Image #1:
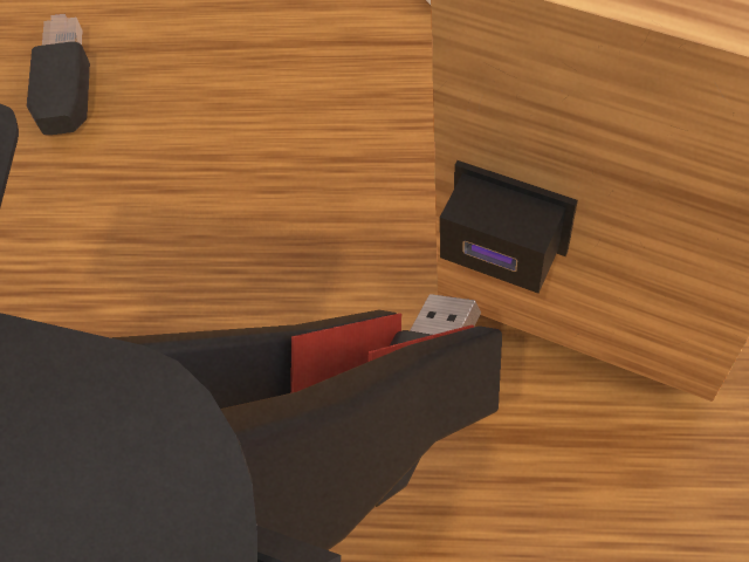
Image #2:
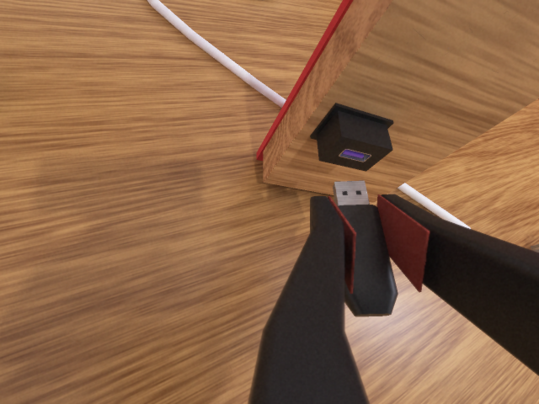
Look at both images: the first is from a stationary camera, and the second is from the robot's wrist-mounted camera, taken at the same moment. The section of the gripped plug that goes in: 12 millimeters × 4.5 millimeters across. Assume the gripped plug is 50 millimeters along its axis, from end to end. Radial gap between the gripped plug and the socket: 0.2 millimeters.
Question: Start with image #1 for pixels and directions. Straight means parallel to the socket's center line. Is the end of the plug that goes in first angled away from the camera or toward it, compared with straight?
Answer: away
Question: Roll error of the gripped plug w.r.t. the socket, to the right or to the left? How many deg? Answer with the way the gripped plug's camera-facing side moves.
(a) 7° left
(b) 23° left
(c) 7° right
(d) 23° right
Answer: b
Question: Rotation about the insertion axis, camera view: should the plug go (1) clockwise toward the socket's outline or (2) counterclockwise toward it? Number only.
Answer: 1
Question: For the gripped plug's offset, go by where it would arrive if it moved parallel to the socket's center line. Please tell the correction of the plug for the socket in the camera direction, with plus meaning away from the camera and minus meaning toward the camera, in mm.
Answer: -3.8 mm
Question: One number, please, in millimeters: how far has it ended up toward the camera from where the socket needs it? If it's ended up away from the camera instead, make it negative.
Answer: -3.8 mm
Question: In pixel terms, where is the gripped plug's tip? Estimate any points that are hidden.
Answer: (455, 302)
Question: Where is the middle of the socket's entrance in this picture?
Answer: (489, 256)
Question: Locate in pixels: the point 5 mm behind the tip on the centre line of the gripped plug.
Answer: (446, 320)
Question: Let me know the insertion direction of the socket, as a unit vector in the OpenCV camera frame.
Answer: [0.43, -0.79, 0.44]
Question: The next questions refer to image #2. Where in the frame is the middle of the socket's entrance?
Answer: (355, 155)
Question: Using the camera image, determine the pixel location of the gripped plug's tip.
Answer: (348, 183)
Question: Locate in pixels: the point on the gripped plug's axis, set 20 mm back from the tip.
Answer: (356, 229)
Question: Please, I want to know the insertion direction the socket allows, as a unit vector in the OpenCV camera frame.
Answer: [-0.01, -0.89, 0.45]
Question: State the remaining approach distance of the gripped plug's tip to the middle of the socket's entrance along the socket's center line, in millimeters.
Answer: 12.4 mm
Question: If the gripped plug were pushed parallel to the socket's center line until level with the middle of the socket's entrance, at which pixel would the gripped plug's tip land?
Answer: (344, 158)
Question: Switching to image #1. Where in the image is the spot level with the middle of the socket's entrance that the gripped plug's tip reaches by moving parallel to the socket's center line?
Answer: (476, 259)
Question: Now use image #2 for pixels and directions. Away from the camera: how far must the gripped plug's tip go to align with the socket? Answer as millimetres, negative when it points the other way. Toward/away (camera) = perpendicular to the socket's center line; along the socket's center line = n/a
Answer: -0.5
